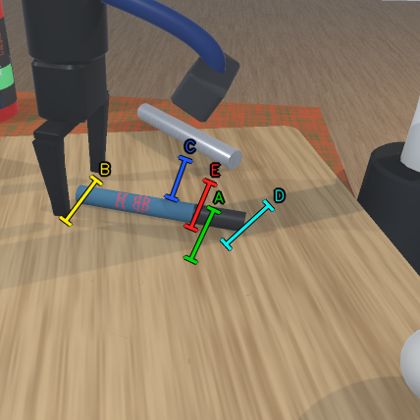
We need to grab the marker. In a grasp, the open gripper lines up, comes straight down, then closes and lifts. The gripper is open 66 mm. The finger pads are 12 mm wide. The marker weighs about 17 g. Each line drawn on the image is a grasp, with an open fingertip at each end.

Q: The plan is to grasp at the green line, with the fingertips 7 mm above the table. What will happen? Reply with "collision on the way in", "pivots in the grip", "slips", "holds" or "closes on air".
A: holds
